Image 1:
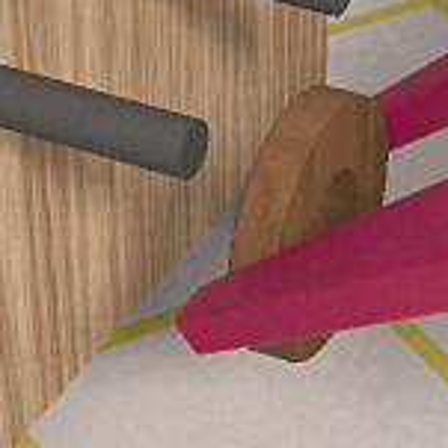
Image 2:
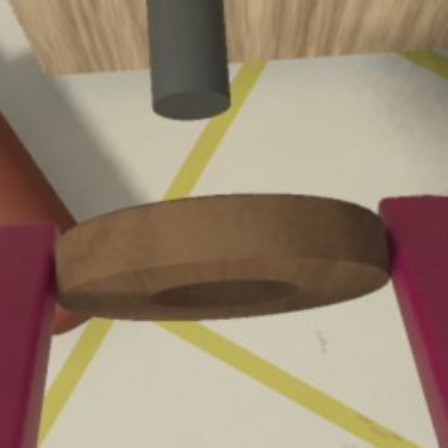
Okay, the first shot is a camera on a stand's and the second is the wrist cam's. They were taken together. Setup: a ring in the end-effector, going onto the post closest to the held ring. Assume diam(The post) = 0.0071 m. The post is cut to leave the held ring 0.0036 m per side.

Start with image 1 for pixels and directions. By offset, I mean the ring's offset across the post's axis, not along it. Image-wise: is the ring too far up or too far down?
Too far down
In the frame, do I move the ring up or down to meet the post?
up
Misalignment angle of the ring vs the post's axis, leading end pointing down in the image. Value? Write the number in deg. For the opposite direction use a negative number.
1
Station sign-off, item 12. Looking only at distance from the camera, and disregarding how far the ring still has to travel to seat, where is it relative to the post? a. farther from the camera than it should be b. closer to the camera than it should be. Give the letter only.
a
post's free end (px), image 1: (194, 149)
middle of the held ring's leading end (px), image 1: (289, 217)
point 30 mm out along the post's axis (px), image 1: (443, 219)
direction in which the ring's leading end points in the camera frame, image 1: [-0.92, -0.25, 0.29]
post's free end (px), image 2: (191, 106)
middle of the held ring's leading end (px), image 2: (220, 240)
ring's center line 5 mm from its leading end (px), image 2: (223, 291)
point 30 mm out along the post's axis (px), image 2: (214, 441)
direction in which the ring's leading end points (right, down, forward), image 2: [-0.07, -0.98, 0.18]
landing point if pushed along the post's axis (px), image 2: (212, 131)
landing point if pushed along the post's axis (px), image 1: (202, 192)
